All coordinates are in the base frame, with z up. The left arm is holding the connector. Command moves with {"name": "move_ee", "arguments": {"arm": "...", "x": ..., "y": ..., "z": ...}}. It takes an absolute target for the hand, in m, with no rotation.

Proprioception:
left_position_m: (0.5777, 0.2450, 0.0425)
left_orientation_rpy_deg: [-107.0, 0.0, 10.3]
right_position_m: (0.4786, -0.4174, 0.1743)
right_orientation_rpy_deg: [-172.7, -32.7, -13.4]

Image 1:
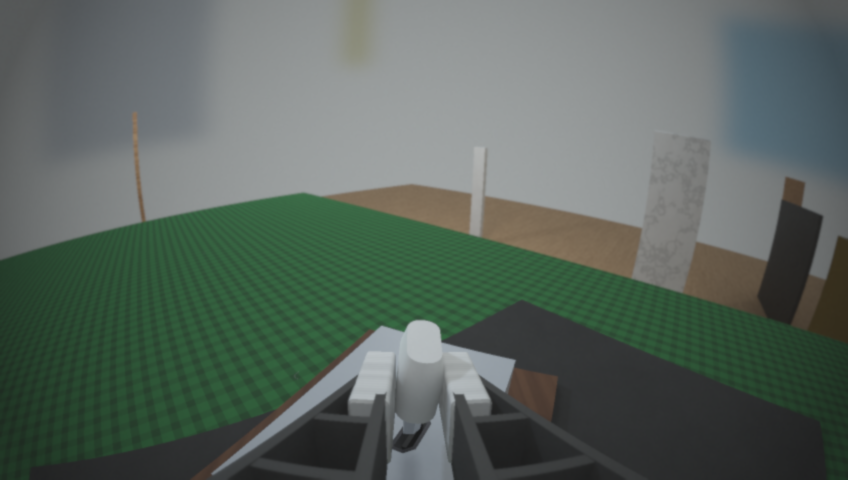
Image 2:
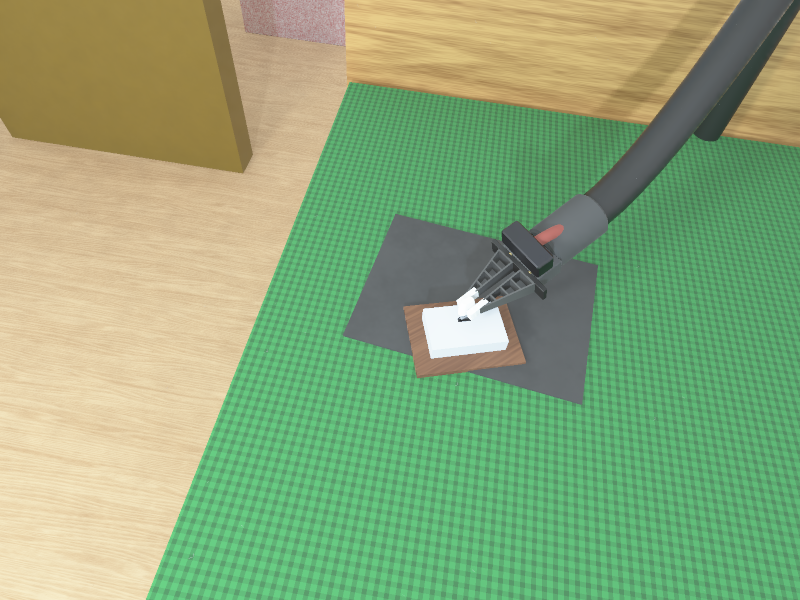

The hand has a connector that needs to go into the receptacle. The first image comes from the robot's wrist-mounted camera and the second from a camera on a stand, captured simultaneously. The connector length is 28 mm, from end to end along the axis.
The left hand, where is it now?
(0.5777, 0.2450, 0.0425)

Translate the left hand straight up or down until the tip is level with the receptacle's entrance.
{"name": "move_ee", "arguments": {"arm": "left", "x": 0.5777, "y": 0.2450, "z": 0.0355}}

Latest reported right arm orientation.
[-172.7, -32.7, -13.4]
